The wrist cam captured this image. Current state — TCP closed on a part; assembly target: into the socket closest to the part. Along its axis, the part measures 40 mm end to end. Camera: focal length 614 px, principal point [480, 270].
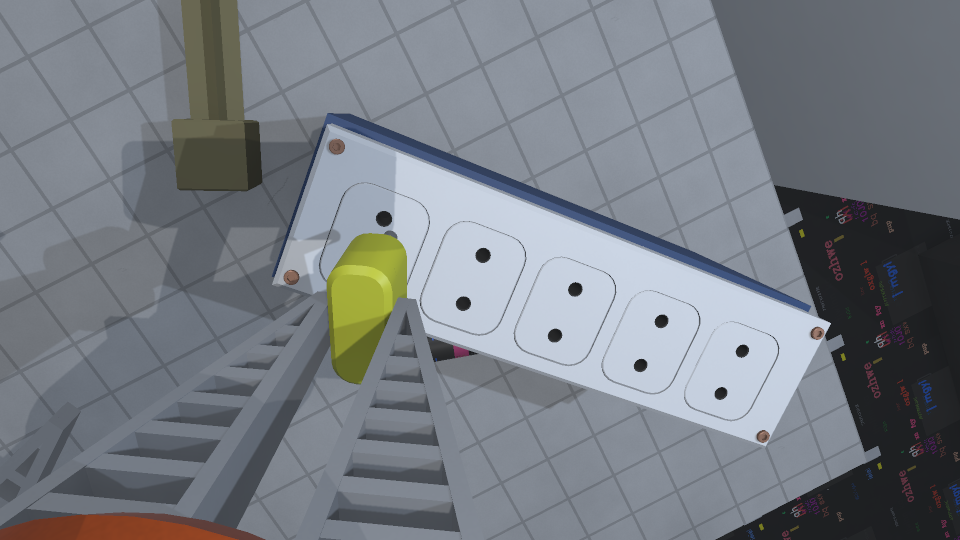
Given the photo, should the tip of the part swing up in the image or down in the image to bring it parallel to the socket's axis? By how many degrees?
down, 12°

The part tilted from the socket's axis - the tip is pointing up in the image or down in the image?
up

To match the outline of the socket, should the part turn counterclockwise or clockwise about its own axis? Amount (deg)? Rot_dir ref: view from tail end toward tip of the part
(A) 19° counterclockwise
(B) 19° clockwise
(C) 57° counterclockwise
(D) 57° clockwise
B

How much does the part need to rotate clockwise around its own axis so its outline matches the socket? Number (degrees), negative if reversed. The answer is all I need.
19

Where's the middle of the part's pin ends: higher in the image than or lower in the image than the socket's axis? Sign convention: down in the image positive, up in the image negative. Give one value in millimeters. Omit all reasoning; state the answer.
2

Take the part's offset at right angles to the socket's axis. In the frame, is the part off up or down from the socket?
down

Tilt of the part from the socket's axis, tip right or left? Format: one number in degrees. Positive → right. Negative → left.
11

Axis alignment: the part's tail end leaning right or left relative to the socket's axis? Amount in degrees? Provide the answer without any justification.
left, 11°

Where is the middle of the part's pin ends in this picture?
[391, 264]

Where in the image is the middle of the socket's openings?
[374, 244]

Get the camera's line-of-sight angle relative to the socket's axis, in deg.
12°

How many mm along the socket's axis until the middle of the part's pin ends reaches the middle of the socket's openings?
Unclear from nearly end-on: roughly 8 to 30 mm. A look from the side would settle it.

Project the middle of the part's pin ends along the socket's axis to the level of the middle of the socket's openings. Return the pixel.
[391, 249]
